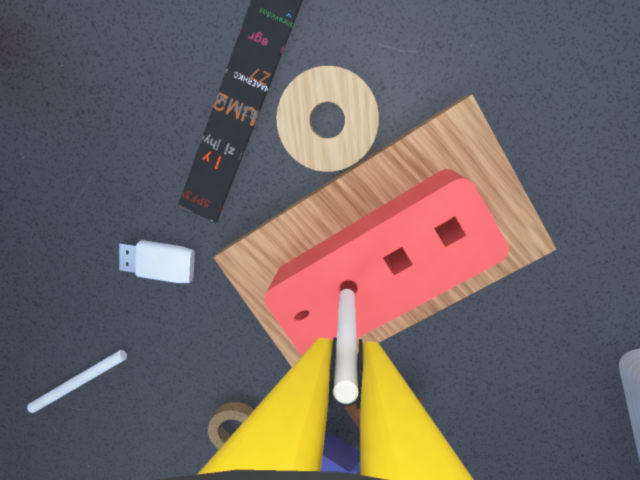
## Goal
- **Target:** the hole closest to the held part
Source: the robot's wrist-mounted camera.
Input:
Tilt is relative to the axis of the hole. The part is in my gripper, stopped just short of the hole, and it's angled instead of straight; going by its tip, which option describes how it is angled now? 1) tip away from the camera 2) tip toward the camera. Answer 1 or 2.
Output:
1
